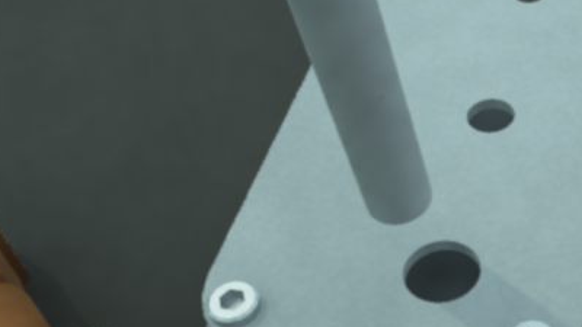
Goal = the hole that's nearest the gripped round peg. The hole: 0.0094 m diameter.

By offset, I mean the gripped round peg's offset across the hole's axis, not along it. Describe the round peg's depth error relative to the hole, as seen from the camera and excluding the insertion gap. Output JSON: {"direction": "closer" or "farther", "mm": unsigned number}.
{"direction": "farther", "mm": 3.1}
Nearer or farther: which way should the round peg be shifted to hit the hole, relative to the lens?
Nearer
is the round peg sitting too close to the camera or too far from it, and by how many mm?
too far from the camera, 3.1 mm
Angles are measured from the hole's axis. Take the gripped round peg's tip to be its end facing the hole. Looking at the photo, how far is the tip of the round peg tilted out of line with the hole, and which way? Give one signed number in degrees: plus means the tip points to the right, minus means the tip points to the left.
4°
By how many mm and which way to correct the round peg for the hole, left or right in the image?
3.2 mm right
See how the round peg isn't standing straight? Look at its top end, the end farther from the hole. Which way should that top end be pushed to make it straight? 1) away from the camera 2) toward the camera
1
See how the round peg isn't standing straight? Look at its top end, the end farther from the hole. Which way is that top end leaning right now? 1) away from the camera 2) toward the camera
2
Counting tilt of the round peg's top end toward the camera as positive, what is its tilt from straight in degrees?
4°
